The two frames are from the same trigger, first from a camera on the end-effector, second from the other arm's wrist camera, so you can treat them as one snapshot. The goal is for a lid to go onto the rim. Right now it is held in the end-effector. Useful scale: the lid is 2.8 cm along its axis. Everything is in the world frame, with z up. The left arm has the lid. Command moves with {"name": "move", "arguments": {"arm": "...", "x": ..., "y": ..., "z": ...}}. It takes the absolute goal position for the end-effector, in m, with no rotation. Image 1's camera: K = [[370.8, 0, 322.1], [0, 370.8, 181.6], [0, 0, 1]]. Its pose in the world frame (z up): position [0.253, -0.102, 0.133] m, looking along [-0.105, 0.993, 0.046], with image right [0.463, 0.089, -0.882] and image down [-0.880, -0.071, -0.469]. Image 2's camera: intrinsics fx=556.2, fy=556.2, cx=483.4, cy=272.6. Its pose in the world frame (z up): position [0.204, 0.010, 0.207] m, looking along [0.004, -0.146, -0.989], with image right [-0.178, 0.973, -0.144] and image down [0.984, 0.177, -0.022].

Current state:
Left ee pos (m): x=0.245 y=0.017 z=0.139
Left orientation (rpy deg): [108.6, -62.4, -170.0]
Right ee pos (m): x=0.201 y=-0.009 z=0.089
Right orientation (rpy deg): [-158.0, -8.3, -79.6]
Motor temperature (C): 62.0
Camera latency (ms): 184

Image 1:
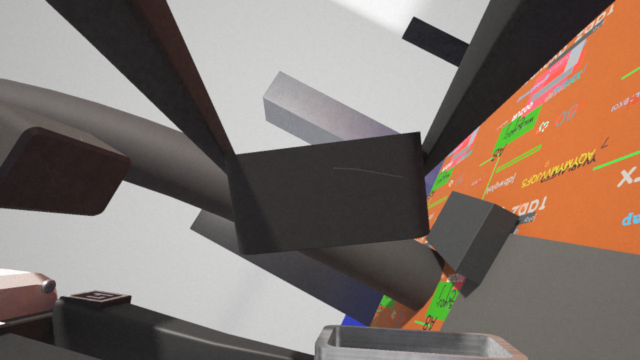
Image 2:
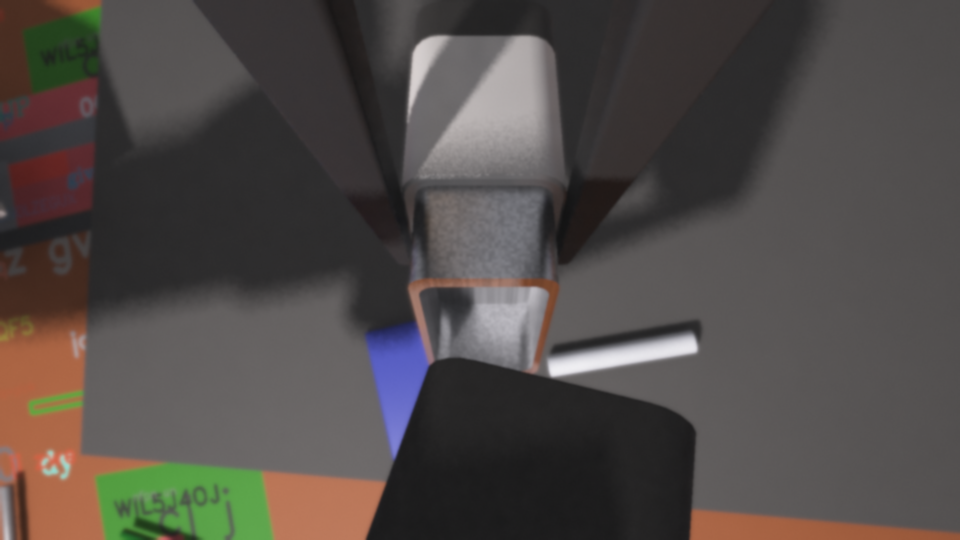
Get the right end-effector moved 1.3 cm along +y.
{"name": "move", "arguments": {"arm": "right", "x": 0.201, "y": 0.004, "z": 0.089}}

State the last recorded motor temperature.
62.0 C
